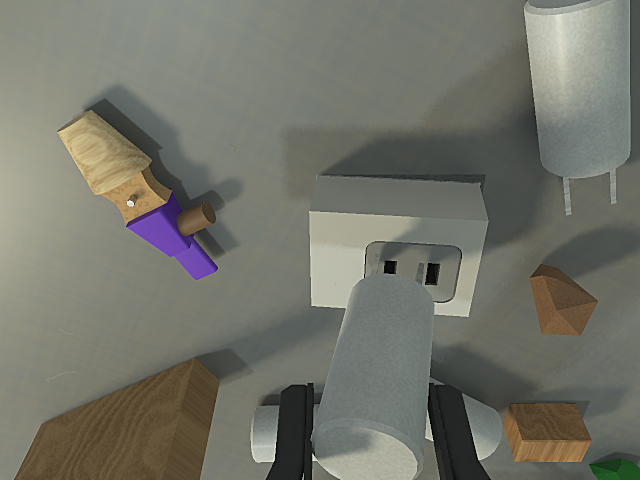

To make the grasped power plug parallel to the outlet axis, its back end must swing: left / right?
Right
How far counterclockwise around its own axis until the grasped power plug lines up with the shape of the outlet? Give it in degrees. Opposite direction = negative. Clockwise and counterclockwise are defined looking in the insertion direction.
+5
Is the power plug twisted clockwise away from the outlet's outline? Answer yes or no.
Yes
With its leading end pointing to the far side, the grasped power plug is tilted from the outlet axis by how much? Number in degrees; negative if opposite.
+2
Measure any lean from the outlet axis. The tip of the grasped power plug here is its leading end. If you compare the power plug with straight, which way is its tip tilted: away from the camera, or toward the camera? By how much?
Away from the camera, 2 degrees
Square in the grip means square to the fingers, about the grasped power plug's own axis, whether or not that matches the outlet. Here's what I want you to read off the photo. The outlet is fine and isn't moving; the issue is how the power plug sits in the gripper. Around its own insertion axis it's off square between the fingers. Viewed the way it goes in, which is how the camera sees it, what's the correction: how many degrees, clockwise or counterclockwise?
5 degrees counterclockwise
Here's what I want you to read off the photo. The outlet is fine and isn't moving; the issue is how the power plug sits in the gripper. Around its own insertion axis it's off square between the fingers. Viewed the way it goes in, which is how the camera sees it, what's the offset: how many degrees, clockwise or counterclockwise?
5 degrees clockwise
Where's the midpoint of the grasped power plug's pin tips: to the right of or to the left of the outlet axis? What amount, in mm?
Left, 4 mm
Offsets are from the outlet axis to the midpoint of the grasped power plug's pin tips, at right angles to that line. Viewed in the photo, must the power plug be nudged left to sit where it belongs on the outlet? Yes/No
No
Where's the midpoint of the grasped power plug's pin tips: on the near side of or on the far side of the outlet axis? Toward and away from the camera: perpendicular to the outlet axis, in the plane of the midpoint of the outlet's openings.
Near side
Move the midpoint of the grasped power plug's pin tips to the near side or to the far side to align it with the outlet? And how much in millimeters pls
Far side, 5 mm
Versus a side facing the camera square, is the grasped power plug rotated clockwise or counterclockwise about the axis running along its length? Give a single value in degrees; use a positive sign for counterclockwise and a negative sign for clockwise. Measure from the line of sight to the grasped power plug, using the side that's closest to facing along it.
-2
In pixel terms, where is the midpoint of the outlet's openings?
(411, 273)
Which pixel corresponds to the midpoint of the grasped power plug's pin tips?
(398, 266)
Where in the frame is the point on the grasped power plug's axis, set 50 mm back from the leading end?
(374, 405)
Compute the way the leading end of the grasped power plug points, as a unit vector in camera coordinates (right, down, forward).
[0.21, -0.55, 0.81]
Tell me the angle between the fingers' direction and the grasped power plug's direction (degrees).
12°
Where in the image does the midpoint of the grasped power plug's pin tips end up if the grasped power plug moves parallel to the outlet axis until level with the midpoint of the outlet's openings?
(398, 260)
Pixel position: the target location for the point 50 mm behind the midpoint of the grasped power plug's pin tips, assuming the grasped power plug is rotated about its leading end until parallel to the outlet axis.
(399, 412)
